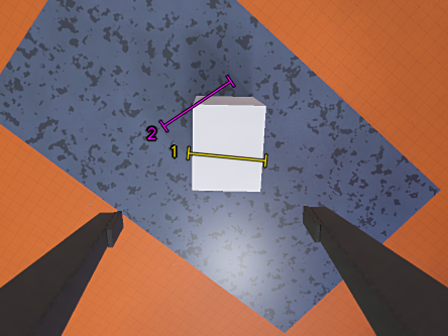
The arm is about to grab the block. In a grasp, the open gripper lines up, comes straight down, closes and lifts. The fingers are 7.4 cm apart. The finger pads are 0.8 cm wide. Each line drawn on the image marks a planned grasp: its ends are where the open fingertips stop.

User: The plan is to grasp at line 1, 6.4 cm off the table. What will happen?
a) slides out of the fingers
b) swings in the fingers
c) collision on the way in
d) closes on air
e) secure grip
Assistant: e
